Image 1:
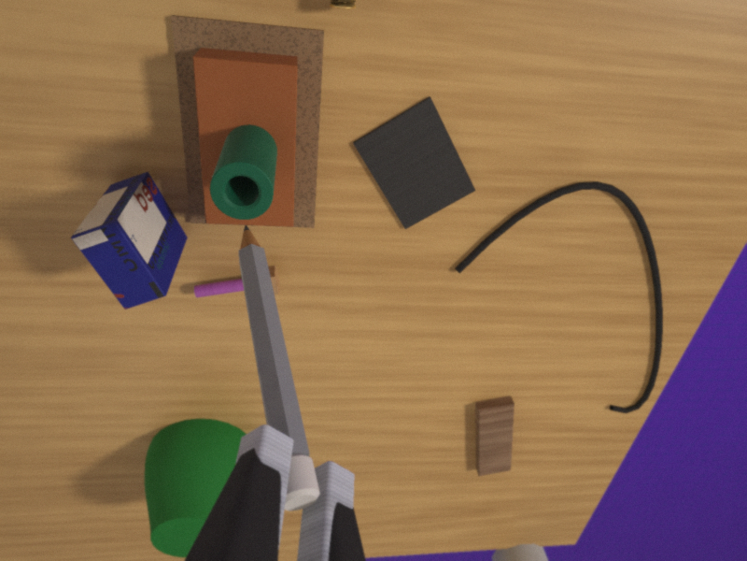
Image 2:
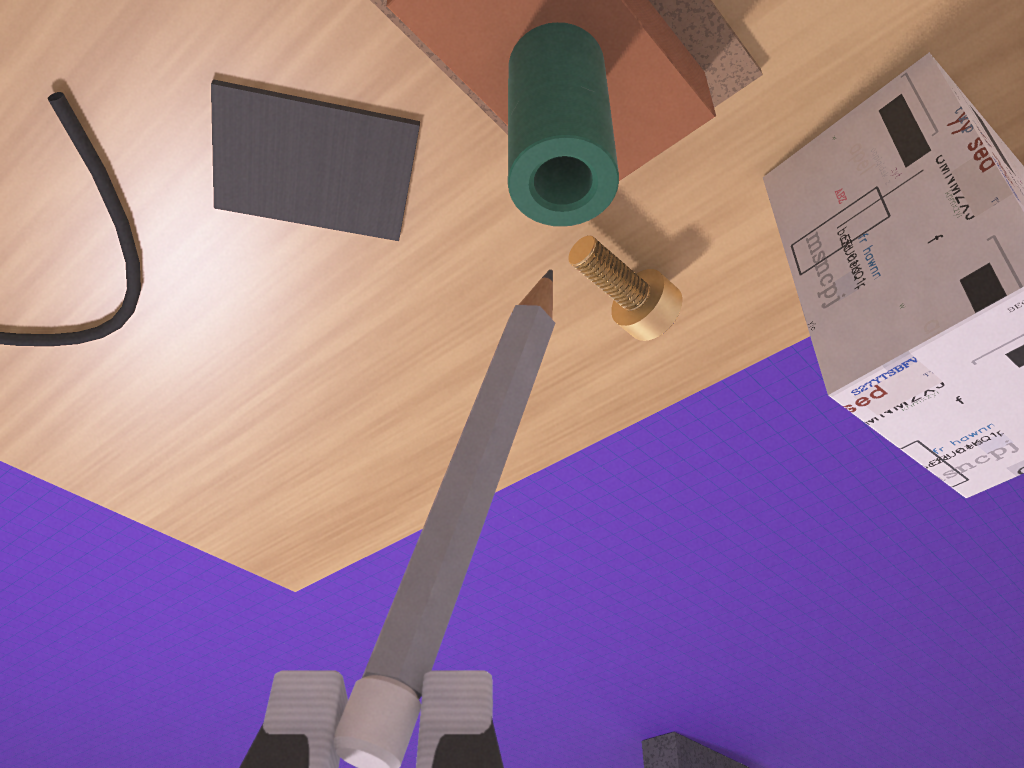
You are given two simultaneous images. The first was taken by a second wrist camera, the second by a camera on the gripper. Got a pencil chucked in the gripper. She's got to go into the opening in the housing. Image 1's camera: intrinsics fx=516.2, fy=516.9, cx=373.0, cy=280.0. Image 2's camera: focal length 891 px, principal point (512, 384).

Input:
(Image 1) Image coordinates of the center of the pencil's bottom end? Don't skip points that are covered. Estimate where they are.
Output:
(245, 226)
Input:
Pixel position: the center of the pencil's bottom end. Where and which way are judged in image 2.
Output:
(550, 271)
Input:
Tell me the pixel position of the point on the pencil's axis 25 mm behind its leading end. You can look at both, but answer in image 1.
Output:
(255, 275)
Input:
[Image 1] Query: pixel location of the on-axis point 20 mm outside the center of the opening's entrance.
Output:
(236, 215)
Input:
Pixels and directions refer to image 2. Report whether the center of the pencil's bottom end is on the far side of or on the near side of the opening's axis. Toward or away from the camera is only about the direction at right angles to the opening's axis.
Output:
far side
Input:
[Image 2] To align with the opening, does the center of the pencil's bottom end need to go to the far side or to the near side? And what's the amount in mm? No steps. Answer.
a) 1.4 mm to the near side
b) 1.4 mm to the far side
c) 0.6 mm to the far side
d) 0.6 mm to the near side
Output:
a
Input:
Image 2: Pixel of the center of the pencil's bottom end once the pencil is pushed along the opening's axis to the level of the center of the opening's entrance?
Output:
(547, 190)
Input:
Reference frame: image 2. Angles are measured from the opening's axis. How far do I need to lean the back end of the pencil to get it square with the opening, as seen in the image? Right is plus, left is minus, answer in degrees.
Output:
16°
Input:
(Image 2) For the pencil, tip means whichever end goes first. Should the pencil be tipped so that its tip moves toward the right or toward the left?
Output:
Its tip should move toward the left.
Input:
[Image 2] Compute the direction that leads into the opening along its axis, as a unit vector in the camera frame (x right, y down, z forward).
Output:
[0.00, -0.76, 0.65]
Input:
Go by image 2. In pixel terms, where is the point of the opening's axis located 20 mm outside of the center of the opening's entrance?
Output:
(567, 244)
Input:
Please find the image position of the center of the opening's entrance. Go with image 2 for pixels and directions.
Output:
(563, 184)
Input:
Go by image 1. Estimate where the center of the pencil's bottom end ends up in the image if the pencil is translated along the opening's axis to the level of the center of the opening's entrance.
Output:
(251, 195)
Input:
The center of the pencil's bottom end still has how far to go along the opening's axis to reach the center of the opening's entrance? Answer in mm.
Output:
26.3 mm
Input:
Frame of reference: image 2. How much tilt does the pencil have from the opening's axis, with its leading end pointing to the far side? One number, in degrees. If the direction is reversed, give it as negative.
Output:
+2
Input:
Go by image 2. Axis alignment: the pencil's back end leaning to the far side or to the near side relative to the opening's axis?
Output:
near side
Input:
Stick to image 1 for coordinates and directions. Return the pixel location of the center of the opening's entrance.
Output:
(241, 192)
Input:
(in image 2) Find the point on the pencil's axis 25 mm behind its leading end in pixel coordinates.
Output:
(517, 358)
